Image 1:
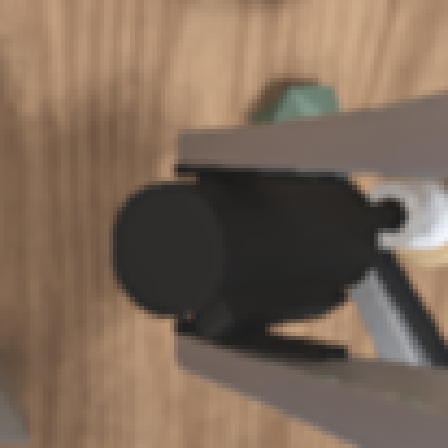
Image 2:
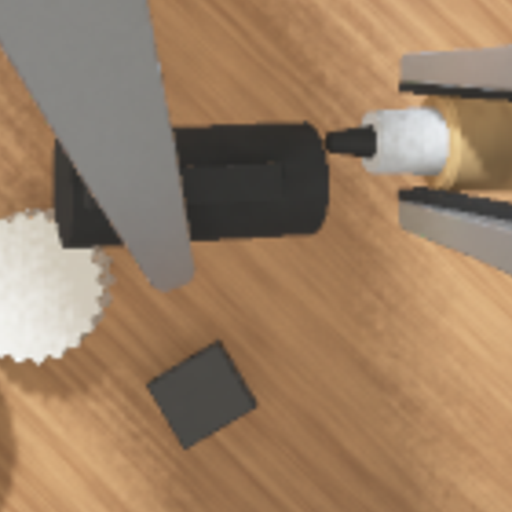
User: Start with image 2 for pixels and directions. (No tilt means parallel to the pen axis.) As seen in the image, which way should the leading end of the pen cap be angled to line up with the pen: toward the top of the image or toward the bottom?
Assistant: bottom

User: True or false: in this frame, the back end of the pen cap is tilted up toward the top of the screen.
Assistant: False

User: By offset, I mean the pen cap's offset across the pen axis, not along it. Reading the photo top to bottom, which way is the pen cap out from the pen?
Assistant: Toward the bottom
